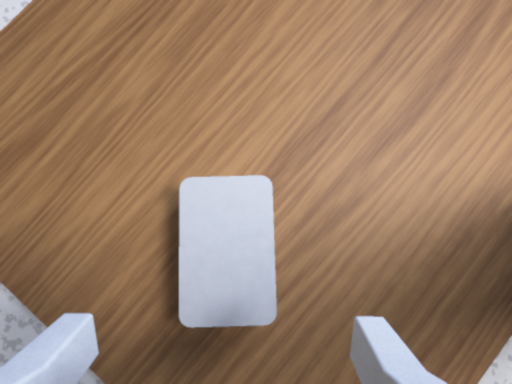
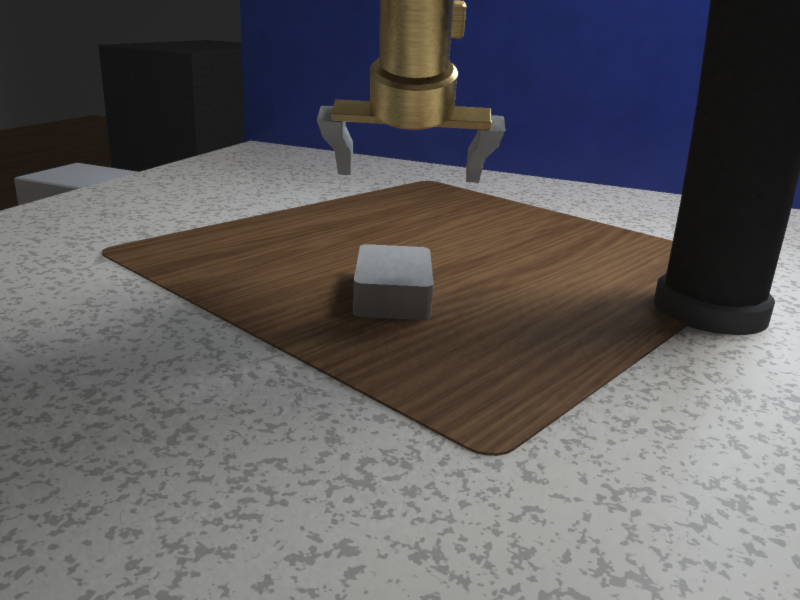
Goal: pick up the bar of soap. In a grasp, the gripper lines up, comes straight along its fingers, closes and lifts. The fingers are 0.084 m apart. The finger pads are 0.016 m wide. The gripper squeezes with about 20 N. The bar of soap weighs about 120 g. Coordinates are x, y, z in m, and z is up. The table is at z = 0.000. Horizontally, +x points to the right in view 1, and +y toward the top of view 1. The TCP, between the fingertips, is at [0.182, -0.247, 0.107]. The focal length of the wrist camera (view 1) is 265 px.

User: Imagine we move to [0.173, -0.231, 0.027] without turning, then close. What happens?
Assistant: It's held firmly, and lifts cleanly.

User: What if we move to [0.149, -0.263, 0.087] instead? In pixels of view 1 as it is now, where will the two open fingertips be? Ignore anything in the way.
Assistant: [39, 358] and [252, 360]

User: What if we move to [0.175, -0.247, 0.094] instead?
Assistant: [96, 321] and [321, 323]

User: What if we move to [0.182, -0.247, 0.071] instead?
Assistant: [142, 302] and [323, 304]

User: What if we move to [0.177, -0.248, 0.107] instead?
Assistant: [82, 337] and [338, 340]

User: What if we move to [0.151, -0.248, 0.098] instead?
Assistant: [24, 327] and [257, 329]
